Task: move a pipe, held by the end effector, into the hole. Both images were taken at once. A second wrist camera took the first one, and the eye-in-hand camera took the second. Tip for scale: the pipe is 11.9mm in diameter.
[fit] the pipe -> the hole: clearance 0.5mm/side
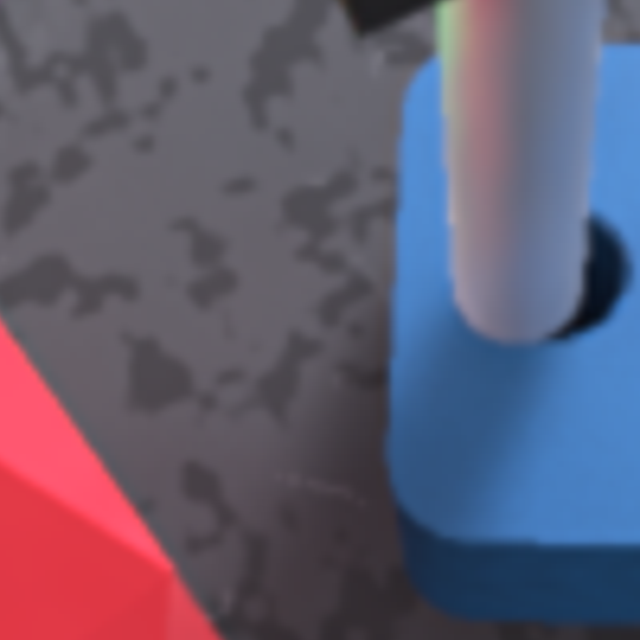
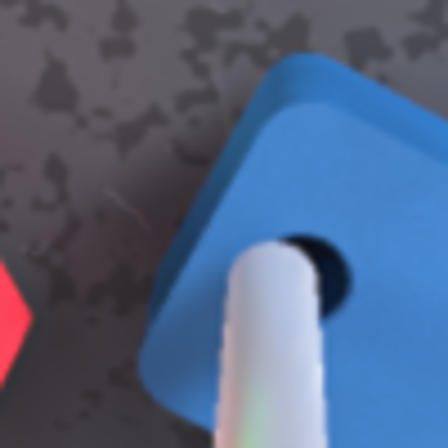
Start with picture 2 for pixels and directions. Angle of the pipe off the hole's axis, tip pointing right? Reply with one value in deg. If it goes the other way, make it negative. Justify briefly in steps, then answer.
Tip at x=272, y=284
50 mm back along its center line: x=270, y=439
If it were straight, that would be at x=270, y=439
The difference has a component of 0.0 px left
At about 9.3 px/mm, that's 0.0 / 9.3 = 0.0 mm
Its back end leans asin(0.0 / 50) = 0° that way
Answer: 0
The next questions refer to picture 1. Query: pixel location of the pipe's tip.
x=517, y=282
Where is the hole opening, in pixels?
x=557, y=270
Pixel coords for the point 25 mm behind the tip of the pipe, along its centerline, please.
x=518, y=177
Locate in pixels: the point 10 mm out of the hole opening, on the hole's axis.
x=559, y=231
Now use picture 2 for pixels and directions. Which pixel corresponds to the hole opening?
x=302, y=282
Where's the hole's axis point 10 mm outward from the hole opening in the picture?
x=303, y=307
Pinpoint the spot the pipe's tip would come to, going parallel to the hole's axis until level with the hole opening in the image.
x=272, y=280
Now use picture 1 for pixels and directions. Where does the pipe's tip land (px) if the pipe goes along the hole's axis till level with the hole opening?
x=517, y=287
